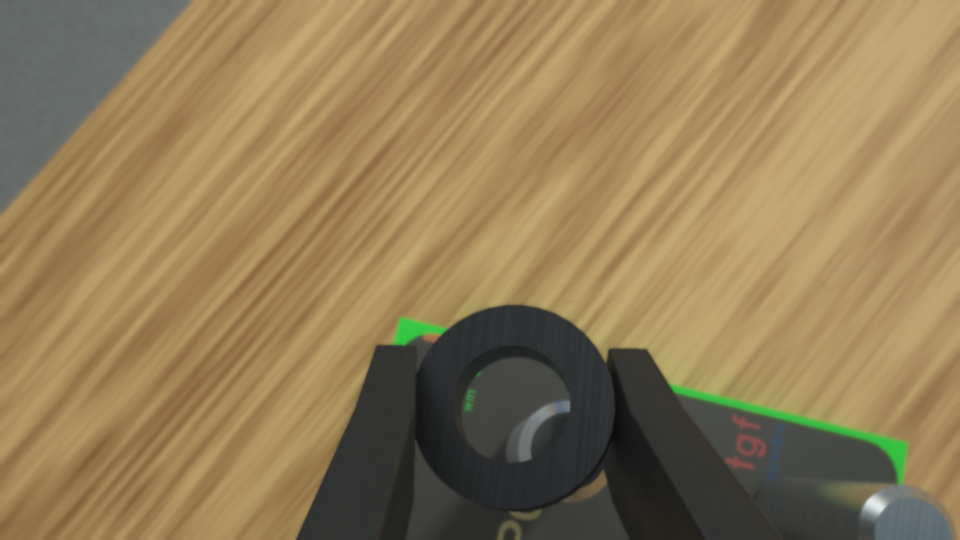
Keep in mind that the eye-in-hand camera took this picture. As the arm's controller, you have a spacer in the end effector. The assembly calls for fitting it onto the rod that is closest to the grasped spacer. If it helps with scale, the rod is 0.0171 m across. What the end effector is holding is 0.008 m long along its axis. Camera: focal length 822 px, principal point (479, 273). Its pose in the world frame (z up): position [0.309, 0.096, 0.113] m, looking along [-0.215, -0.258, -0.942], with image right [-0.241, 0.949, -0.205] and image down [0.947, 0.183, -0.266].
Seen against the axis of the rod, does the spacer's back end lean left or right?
left
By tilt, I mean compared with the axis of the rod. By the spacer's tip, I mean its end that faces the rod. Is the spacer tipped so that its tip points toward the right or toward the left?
Its tip points toward the right.
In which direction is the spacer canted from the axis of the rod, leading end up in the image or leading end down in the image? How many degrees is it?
down, 7°
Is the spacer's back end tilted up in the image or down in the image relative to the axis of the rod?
up
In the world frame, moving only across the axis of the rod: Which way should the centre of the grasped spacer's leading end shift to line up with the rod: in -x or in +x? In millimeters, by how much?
+x, 3 mm
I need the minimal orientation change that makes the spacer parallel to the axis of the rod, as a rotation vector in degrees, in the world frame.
[-10, 4, -1]
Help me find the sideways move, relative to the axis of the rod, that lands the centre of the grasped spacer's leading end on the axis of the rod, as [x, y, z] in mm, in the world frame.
[3.5, 10.5, -2.4]
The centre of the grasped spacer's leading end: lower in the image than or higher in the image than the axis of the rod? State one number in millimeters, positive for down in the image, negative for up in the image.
-6
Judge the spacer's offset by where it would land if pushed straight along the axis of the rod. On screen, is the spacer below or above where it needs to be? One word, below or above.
above
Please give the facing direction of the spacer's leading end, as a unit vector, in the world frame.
[0.07, -0.04, -1.00]
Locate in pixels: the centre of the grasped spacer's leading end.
(516, 411)
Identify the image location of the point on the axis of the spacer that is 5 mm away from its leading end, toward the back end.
(513, 405)
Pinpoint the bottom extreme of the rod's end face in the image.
(569, 490)
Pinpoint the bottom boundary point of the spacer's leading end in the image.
(516, 512)
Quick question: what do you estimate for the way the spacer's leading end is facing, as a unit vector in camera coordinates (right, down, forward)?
[0.14, 0.33, 0.93]
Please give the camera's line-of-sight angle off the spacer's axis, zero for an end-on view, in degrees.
11°
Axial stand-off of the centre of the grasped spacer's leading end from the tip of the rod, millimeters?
Unclear when looking along the axis: roughly 9 to 24 mm. A side view would settle it.
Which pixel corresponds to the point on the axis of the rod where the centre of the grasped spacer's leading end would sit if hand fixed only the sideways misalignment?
(578, 450)
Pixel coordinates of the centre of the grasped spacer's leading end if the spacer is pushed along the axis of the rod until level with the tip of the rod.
(512, 415)
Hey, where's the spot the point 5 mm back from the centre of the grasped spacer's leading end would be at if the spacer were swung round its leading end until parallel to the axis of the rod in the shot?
(518, 409)
